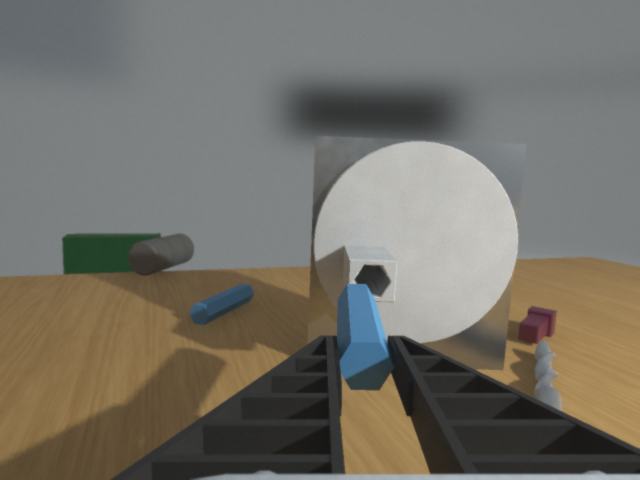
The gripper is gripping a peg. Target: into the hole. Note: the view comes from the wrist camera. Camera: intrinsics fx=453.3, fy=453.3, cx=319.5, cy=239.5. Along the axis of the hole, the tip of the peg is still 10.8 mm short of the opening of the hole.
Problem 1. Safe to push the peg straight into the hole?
Not yet. Tilt the peg's rear end 2° right, pivoting on its tip. Turn it 2° clockwise, as seen from its rear end. Shift the peg 7.0 mm right and 4.5 mm toward the top of the picture. Then slide it straight in.
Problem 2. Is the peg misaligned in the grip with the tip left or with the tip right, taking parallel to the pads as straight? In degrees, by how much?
2° right
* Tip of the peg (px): (356, 299)
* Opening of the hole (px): (372, 281)
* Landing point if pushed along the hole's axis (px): (354, 292)
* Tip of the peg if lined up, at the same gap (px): (375, 288)
